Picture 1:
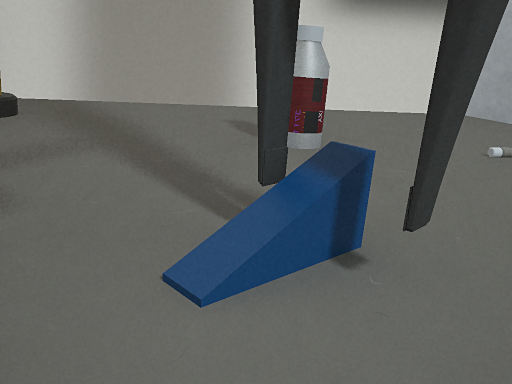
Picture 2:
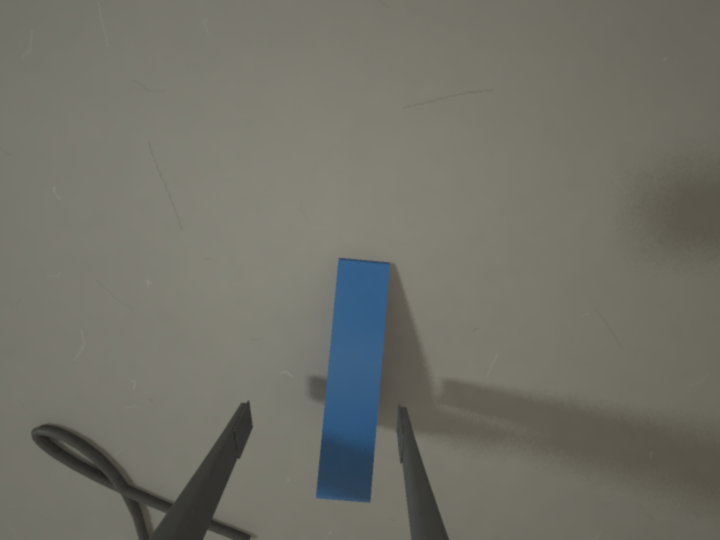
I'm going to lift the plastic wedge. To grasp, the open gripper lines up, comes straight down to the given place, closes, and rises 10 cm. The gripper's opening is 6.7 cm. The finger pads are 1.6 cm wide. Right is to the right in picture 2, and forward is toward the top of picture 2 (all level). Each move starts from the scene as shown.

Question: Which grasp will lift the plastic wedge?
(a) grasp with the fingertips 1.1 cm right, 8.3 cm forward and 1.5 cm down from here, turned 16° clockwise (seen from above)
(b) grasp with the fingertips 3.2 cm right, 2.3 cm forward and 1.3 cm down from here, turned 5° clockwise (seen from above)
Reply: (b)

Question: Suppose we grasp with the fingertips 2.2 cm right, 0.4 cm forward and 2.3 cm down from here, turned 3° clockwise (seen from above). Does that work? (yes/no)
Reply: yes

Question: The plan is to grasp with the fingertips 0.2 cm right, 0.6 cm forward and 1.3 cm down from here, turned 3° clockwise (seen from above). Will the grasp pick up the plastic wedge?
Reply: Yes.

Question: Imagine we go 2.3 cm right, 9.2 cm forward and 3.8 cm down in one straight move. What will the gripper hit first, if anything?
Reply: The table

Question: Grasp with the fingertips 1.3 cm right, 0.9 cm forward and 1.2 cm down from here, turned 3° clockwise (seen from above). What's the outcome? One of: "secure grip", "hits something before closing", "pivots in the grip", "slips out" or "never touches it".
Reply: secure grip

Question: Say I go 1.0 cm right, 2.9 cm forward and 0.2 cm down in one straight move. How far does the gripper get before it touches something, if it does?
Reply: All the way

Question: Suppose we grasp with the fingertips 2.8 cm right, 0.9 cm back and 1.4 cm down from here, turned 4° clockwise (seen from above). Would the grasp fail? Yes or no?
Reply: No

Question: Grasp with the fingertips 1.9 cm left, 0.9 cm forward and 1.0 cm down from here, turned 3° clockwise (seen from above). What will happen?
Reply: A finger hits the plastic wedge on the way in.

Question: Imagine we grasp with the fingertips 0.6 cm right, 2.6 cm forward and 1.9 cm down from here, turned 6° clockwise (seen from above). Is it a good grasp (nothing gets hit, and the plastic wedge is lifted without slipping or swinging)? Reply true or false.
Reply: true

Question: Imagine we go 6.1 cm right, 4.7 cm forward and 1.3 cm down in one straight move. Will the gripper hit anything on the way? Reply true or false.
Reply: true
